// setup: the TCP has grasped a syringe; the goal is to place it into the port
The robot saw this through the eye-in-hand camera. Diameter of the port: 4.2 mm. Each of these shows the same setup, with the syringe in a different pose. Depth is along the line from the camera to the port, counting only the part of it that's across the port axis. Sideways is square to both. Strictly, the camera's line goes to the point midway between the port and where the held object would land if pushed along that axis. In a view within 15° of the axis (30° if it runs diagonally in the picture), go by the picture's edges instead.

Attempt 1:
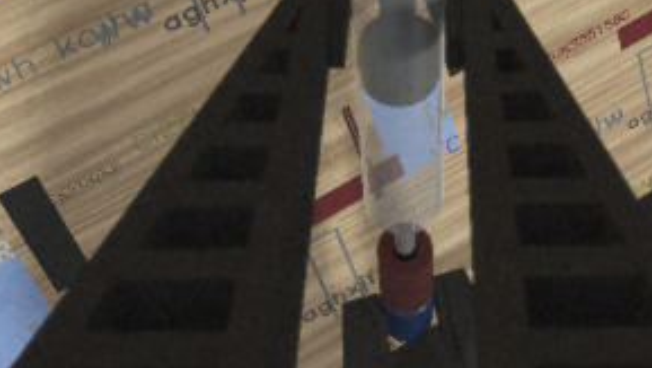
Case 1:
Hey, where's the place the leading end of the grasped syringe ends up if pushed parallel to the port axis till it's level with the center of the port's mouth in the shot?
[404, 248]

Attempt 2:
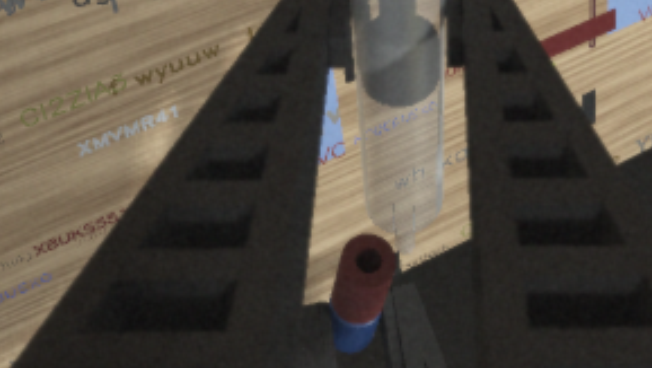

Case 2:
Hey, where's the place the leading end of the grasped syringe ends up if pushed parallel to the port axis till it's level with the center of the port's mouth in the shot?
[401, 255]

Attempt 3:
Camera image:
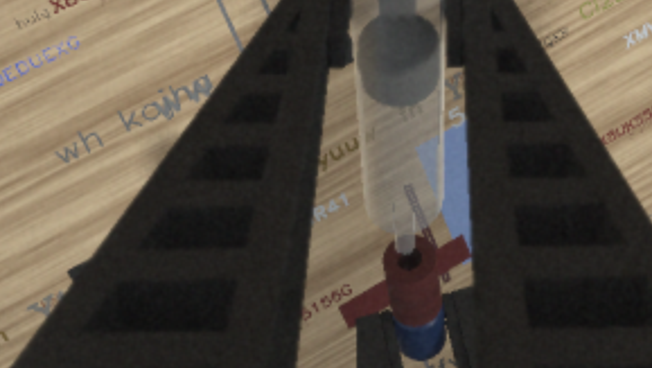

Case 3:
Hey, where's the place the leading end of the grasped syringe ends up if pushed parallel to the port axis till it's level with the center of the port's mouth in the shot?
[409, 276]

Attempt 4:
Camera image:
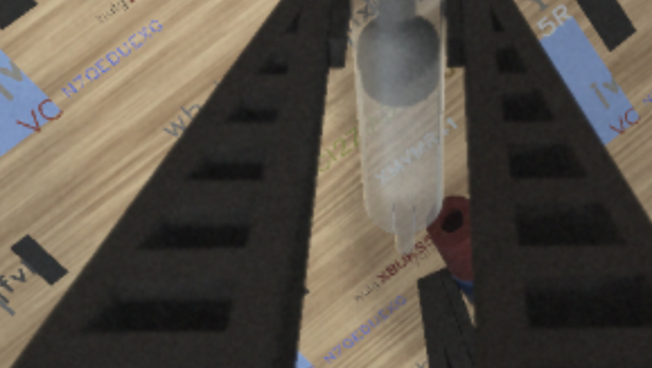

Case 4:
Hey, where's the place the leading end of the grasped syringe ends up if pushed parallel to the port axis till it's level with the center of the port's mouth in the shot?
[417, 265]

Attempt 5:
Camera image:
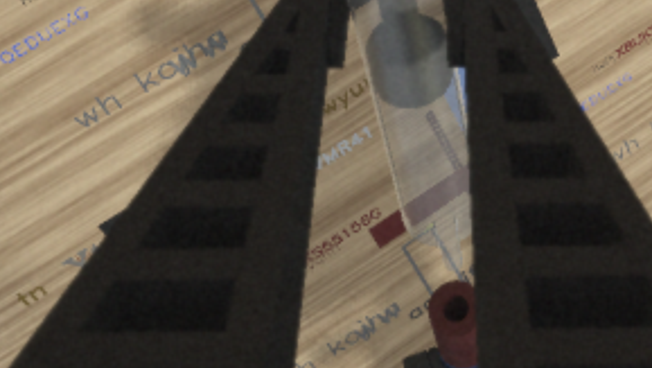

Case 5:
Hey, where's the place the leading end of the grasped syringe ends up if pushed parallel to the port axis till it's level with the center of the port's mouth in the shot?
[459, 288]

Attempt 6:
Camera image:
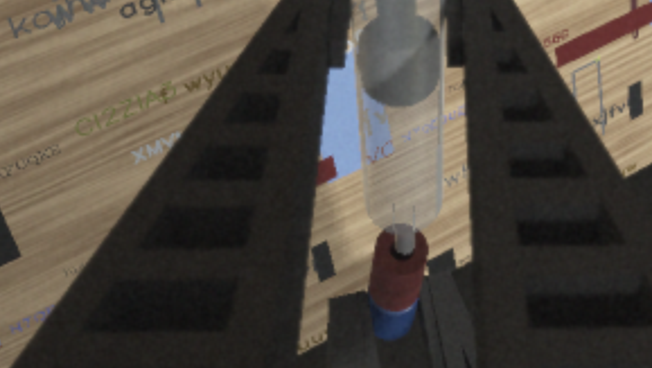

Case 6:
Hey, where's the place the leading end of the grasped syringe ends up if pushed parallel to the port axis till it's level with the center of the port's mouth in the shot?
[400, 266]

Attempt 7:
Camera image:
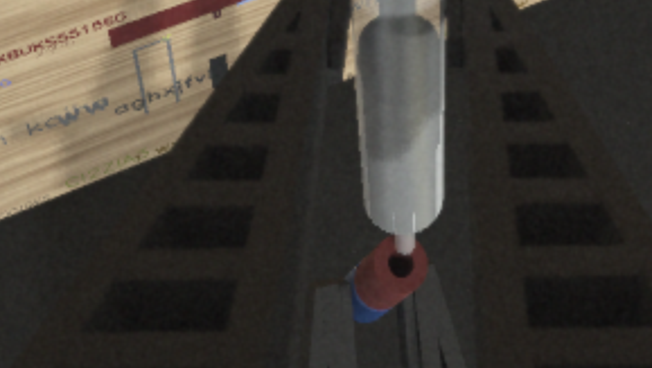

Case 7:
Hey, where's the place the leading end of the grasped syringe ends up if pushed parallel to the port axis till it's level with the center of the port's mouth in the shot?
[402, 248]

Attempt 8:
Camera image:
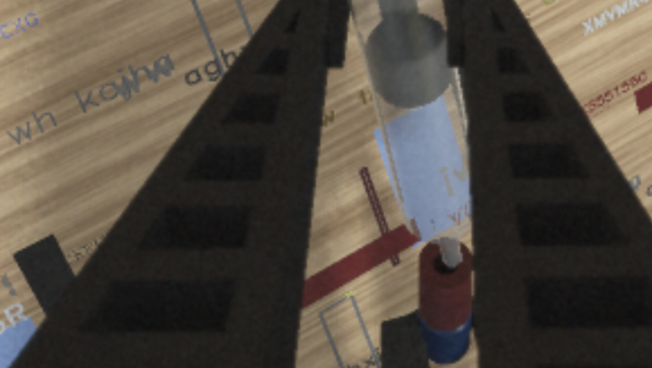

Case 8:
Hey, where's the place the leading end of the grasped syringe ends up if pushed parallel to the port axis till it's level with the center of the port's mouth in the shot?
[452, 273]
